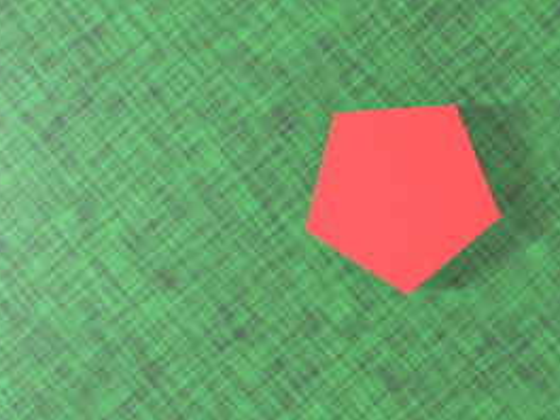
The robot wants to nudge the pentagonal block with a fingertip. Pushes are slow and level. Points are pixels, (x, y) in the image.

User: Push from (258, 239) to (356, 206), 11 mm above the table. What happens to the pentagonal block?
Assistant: It slides along with almost no turn.
